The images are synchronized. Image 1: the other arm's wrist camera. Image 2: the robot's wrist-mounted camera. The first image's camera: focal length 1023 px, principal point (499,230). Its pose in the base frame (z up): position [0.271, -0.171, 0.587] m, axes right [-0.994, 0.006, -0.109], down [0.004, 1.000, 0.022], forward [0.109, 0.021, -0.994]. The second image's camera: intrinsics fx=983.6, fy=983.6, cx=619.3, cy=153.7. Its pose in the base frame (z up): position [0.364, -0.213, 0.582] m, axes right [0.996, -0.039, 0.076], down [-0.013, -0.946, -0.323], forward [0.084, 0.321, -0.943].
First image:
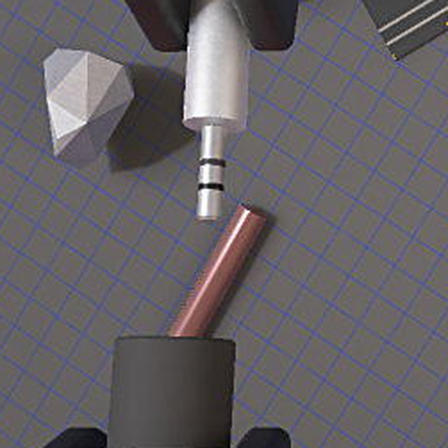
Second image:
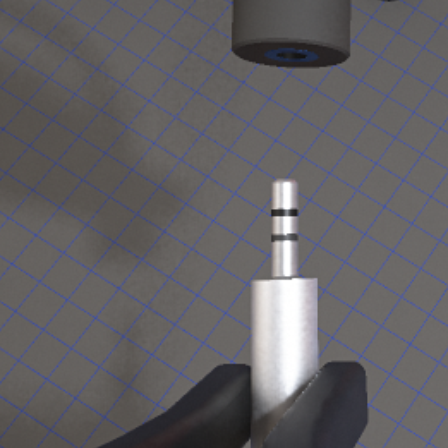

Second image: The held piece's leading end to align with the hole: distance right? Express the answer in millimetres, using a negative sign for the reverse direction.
+0.5
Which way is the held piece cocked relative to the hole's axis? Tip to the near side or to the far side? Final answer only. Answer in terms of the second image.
near side
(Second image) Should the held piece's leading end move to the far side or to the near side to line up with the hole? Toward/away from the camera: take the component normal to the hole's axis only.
near side
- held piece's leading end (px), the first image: (209,221)
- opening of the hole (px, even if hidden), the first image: (176,338)
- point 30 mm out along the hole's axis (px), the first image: (190,121)
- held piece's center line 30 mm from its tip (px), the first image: (220,20)
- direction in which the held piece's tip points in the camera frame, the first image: [0.00, 0.98, -0.19]
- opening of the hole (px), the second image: (291,55)
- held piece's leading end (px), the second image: (284,179)
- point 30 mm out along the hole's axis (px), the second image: (286,272)
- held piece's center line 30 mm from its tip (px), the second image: (285,396)
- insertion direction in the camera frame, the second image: [-0.03, -0.99, 0.15]
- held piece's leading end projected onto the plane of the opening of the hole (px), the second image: (287,63)
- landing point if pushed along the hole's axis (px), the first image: (202,340)
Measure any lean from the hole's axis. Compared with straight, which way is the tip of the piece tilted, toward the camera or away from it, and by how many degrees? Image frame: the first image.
Toward the camera, 2°
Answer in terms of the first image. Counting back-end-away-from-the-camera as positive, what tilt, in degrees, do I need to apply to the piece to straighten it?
-2 degrees
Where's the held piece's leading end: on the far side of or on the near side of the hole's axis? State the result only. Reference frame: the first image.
far side
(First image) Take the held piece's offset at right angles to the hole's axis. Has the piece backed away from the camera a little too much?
Yes
